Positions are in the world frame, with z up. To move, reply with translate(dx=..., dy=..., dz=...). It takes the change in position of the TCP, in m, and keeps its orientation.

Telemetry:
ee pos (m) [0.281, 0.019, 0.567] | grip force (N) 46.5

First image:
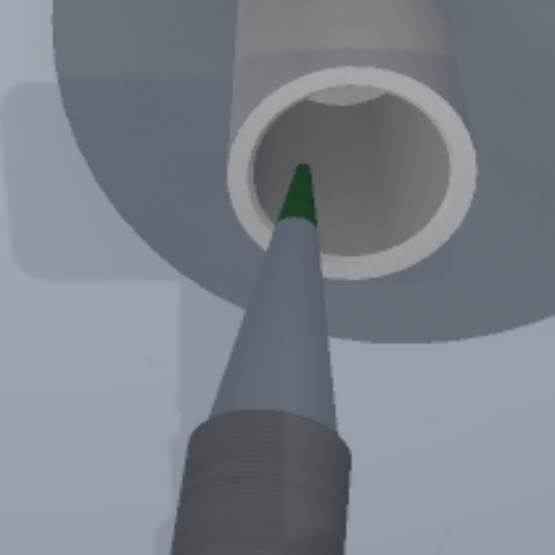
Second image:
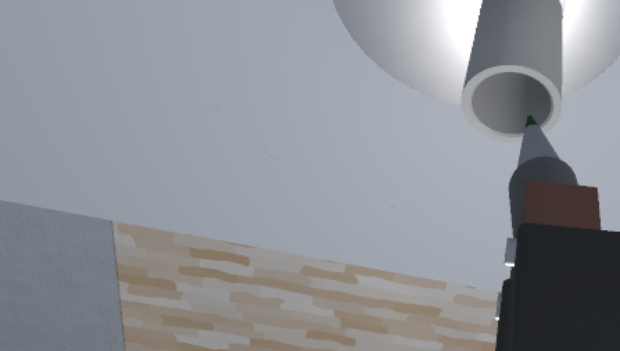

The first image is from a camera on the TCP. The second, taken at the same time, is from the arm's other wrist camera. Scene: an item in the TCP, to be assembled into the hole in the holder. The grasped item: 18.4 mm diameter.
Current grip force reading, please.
46.5 N
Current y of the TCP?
0.019 m
